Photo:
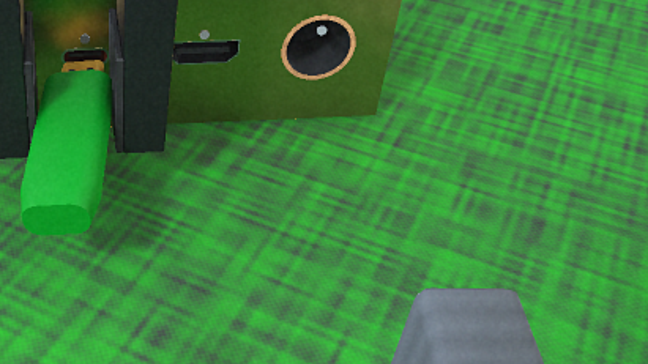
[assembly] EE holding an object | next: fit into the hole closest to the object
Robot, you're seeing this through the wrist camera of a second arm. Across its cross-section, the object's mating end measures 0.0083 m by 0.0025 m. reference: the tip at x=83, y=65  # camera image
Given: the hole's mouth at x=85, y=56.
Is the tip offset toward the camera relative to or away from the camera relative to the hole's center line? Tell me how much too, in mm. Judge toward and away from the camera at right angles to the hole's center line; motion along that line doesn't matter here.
1 mm toward
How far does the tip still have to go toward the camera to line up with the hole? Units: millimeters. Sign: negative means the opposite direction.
-1
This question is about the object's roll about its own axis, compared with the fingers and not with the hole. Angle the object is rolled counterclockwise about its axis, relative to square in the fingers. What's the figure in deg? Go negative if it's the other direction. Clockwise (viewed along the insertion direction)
8.6
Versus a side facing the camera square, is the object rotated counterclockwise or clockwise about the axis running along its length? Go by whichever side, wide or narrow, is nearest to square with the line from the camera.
counterclockwise
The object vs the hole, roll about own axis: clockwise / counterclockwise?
counterclockwise
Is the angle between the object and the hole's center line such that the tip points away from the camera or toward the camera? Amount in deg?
2.4° toward
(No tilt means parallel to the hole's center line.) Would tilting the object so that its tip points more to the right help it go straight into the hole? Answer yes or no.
no
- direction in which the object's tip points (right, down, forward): [0.06, -0.66, 0.74]
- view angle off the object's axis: 36.0°
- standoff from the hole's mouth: 5 mm
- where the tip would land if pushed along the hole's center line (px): x=82, y=52
